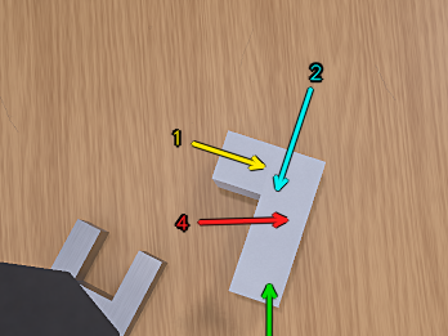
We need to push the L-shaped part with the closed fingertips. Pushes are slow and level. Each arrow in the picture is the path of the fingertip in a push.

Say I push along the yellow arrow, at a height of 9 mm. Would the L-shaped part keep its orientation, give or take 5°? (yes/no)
no
